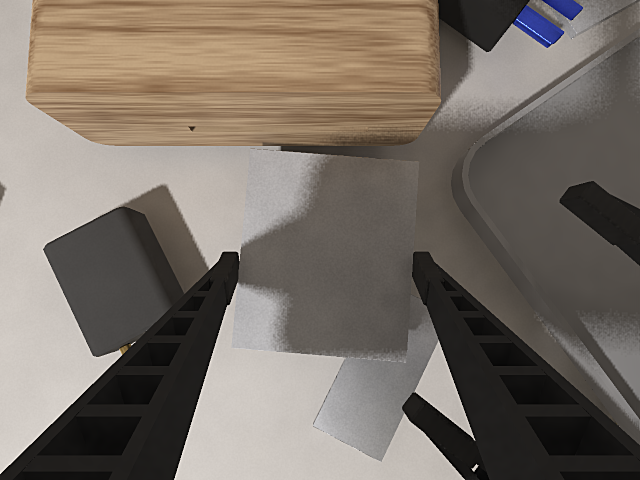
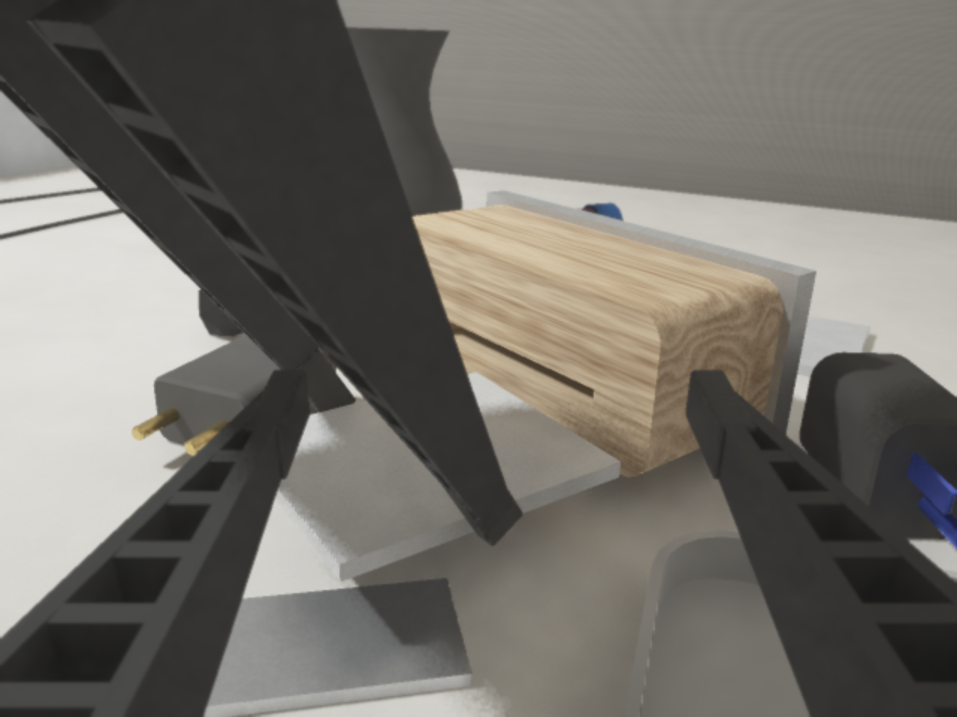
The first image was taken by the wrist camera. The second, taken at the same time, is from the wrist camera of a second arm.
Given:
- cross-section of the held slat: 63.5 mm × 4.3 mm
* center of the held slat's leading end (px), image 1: [334, 156]
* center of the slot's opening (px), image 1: [279, 129]
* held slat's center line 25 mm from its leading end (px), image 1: [329, 221]
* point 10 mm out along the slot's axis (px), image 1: [278, 156]
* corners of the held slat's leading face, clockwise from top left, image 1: [250, 148], [419, 161], [416, 164], [252, 151]
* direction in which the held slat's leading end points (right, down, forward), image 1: [0.08, -0.99, 0.07]
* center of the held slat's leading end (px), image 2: [540, 418]
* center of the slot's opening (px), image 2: [514, 359]
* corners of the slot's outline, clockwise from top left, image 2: [449, 321], [594, 389], [592, 406], [449, 335]
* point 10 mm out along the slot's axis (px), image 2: [487, 367]
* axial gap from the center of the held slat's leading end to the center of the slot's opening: 7.2 mm
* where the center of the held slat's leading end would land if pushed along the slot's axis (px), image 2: [560, 412]
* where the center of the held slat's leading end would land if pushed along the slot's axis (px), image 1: [334, 138]
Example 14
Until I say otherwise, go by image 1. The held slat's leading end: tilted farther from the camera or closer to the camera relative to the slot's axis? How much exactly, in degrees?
2° closer
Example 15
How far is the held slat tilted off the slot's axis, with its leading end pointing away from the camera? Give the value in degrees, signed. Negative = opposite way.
-2
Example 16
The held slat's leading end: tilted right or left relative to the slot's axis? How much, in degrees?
5° right
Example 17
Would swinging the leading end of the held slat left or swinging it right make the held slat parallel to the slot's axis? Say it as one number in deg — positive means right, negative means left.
-5
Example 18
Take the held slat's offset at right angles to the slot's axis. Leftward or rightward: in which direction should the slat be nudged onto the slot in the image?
Leftward
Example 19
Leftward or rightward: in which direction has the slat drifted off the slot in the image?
Rightward
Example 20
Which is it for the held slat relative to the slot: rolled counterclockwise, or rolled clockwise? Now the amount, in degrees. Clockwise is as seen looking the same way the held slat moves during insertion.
0°
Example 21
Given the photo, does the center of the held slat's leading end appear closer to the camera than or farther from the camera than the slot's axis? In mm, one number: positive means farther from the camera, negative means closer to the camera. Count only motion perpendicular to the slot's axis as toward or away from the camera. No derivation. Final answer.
+8.4
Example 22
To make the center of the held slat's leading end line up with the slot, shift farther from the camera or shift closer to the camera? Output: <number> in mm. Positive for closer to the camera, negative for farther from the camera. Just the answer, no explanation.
+8.4
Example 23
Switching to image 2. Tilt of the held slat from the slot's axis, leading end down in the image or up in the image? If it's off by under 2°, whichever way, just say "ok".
ok
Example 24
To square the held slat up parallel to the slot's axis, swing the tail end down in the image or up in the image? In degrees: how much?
1° down
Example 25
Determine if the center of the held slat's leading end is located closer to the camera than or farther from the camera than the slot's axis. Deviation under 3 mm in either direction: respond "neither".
closer
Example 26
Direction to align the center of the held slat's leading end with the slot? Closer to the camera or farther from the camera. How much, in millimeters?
12.7 mm farther
